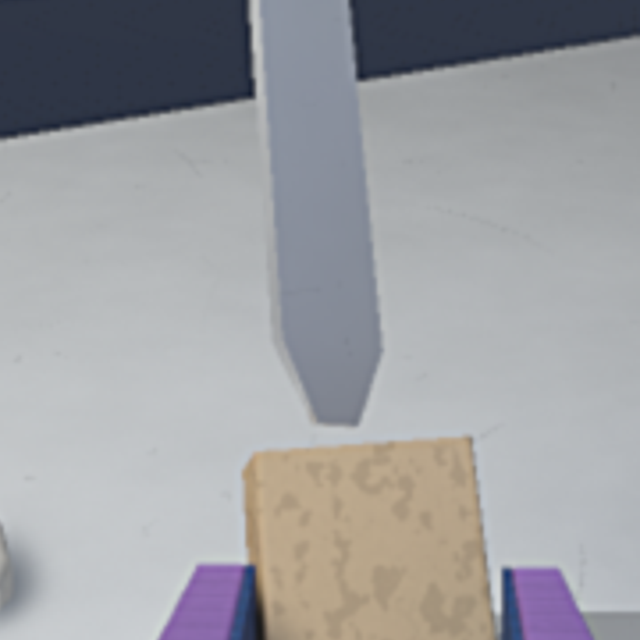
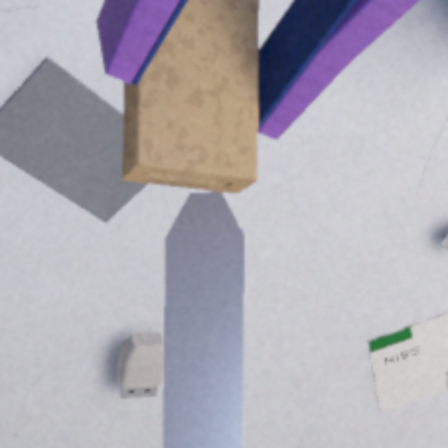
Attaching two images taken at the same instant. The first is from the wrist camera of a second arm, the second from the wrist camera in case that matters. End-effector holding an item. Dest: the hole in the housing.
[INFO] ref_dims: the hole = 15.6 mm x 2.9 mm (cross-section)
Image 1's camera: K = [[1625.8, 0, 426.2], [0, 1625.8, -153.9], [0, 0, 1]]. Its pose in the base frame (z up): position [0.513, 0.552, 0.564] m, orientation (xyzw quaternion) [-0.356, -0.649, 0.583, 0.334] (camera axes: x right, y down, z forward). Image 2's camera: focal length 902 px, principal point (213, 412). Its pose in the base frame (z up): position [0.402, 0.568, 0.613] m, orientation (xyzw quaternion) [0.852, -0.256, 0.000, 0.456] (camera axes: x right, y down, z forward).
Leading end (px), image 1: (335, 425)
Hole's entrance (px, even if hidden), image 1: (356, 453)
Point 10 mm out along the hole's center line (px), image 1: (347, 356)
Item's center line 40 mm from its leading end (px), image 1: (306, 67)
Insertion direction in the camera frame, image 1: [0.11, 0.85, -0.51]
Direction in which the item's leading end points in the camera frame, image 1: [0.11, 0.85, -0.51]
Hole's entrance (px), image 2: (189, 180)
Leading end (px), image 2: (205, 192)
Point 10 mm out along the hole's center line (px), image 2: (189, 235)
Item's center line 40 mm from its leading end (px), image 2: (203, 416)
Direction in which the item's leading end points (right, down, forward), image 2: [0.01, -1.00, 0.04]
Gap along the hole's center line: 2.5 mm
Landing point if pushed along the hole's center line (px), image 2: (206, 178)
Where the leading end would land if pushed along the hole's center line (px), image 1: (337, 451)
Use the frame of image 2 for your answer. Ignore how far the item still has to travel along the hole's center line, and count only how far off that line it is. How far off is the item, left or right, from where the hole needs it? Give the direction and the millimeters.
2.9 mm right
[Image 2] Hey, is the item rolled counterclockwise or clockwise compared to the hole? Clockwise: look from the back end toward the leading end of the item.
Counterclockwise
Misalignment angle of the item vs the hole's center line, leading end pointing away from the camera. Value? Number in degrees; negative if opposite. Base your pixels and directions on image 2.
0.0
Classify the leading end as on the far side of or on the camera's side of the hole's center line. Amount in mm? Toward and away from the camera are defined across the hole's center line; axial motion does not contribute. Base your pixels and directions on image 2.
Camera's side, 1.1 mm
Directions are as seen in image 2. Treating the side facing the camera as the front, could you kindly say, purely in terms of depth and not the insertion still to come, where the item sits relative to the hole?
In front of it
